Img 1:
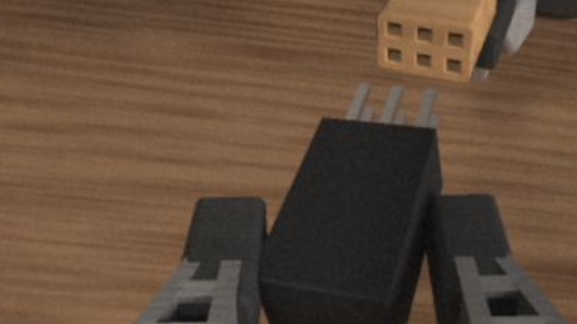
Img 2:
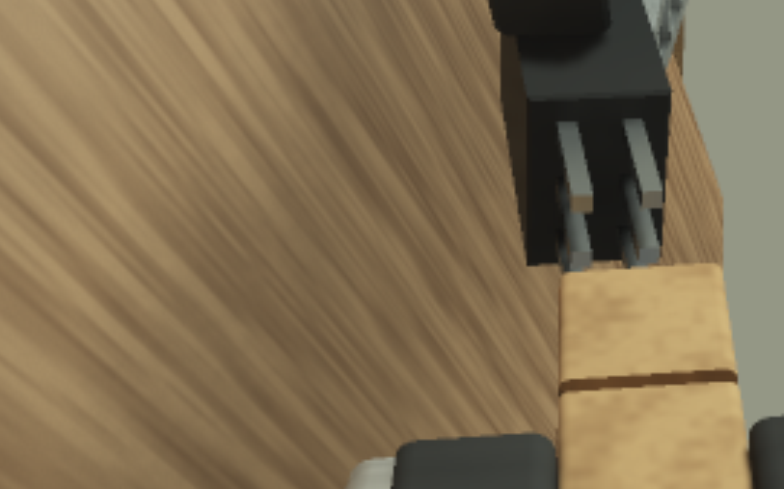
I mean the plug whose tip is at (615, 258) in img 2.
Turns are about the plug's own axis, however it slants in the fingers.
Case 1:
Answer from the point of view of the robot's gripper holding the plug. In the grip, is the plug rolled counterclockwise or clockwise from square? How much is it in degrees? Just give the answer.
10° counterclockwise
